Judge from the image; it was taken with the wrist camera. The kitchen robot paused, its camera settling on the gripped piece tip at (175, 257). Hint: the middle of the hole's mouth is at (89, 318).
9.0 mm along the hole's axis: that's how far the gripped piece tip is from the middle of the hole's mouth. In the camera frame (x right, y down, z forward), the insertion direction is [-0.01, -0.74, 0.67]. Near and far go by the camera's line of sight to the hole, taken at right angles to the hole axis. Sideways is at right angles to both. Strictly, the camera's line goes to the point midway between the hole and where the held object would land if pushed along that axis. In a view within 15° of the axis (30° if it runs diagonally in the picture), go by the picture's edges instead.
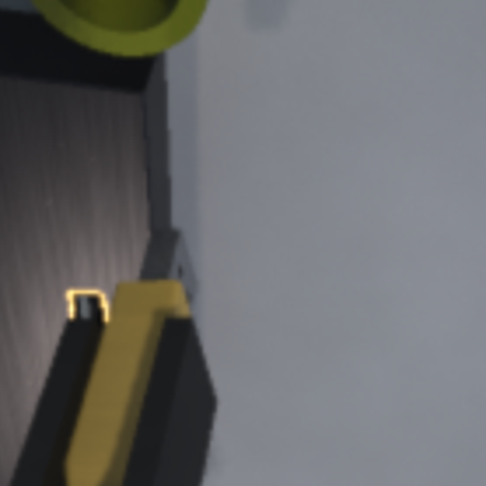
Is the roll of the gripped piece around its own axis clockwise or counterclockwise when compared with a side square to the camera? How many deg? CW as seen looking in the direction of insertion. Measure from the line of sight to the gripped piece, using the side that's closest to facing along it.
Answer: 22 degrees counterclockwise
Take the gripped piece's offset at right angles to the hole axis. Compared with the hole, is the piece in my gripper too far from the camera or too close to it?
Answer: It's too close to the camera.
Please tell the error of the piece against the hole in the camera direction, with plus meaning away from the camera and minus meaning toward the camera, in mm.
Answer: -28.7 mm
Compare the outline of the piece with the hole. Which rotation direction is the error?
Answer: Counterclockwise
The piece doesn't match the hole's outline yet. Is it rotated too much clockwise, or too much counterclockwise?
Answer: It's rotated too much counterclockwise.
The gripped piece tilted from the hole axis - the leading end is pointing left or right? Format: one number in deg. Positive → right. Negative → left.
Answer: 0
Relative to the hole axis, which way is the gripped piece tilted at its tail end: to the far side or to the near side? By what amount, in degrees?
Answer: 1 degree to the far side
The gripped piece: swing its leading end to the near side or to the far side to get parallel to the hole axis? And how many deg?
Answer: 1 degree to the far side
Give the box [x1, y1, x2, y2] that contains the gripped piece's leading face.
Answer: [151, 227, 199, 286]
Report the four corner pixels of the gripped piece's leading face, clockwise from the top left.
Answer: (151, 228), (182, 227), (199, 285), (169, 286)
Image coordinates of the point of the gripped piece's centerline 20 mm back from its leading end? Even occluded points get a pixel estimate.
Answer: (150, 359)
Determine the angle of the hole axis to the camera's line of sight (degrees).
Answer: 49
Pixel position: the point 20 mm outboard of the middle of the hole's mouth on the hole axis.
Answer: (60, 410)
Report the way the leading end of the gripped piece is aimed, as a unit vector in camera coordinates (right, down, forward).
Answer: [-0.01, -0.75, 0.66]
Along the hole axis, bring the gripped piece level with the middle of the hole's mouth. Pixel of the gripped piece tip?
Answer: (185, 217)
